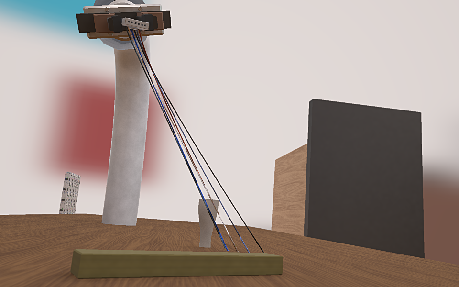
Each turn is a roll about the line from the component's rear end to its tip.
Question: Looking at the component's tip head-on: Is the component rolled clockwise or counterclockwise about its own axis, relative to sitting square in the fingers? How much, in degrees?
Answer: clockwise, 15.4 degrees
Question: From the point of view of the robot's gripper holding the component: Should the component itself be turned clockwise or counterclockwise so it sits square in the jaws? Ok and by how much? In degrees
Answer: clockwise, 15.4 degrees
